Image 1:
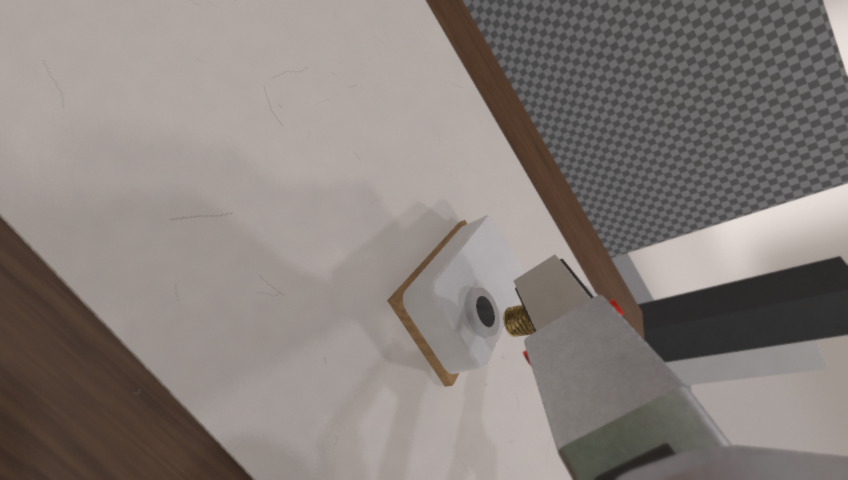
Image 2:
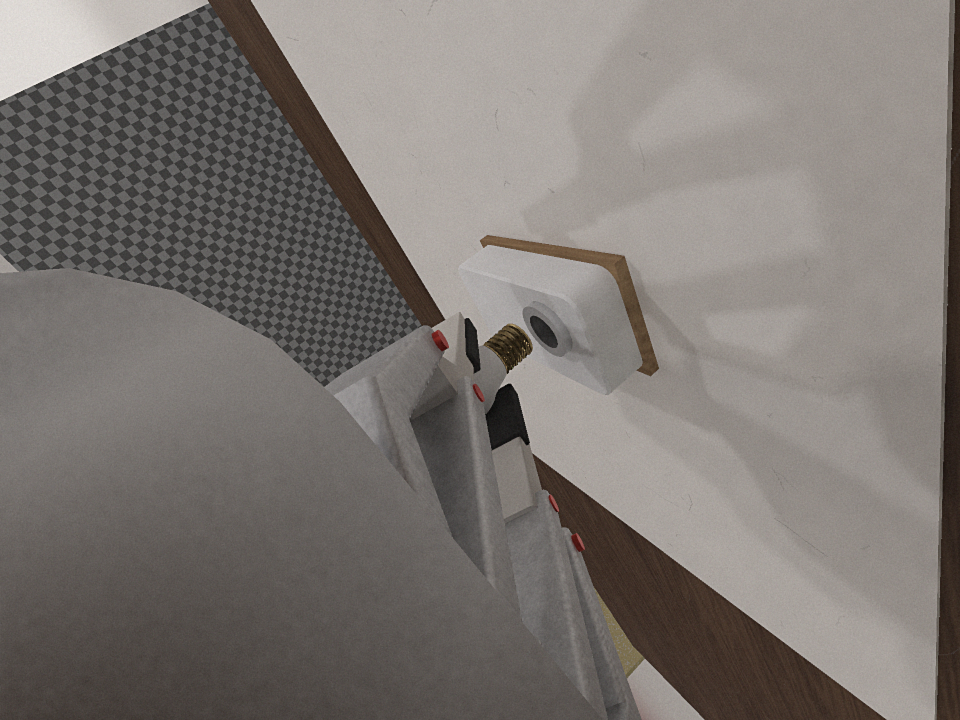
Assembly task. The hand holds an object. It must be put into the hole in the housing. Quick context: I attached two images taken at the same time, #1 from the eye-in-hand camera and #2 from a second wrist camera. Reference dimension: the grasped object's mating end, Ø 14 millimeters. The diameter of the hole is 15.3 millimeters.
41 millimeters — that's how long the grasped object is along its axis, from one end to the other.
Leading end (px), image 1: [511, 322]
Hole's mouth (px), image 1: [485, 311]
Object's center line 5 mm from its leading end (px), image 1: [520, 320]
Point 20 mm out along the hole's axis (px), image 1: [522, 300]
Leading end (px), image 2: [519, 337]
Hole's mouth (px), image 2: [543, 332]
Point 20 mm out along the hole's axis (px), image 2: [504, 363]
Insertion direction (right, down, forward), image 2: [0.76, -0.60, 0.24]
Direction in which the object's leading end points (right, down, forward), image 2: [0.72, -0.61, 0.34]
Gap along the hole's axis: 11.2 mm
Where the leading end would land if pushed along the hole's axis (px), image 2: [542, 319]
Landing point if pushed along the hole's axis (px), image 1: [490, 327]
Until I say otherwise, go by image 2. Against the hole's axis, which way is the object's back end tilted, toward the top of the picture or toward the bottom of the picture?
Down
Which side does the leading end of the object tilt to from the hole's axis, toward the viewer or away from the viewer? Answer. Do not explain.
Away
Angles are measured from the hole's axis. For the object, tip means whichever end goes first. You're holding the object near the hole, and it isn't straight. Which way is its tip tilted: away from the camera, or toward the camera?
away
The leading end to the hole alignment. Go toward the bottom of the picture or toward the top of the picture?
Down
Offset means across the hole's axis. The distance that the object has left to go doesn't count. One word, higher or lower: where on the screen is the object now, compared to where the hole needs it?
higher
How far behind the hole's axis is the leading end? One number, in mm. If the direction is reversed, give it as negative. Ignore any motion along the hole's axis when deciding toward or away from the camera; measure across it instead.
-6.7
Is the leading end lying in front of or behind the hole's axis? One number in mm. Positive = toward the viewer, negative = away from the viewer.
6.7
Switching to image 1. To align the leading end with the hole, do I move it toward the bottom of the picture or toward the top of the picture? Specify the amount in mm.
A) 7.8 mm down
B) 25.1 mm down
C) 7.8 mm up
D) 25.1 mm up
C
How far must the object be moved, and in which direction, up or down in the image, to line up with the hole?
7.8 mm up
